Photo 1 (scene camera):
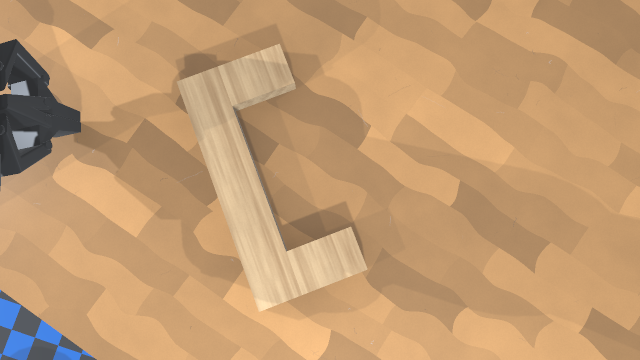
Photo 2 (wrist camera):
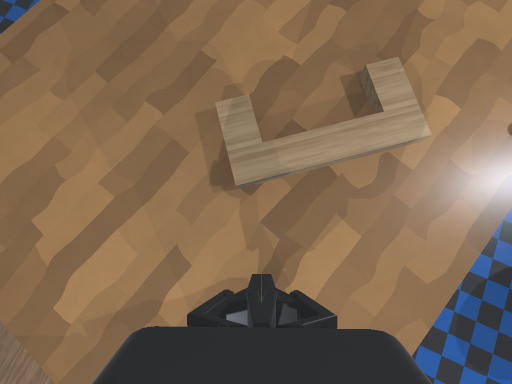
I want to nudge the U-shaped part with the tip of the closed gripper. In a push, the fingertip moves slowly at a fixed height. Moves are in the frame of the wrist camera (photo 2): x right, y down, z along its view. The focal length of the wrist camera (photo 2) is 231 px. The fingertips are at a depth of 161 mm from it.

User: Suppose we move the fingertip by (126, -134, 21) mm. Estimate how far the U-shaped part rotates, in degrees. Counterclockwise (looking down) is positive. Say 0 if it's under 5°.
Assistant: 16

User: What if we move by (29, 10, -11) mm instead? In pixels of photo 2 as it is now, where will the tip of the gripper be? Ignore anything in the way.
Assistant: (306, 309)

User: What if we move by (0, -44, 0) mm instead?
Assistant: (261, 224)

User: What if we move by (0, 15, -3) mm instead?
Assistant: (261, 311)
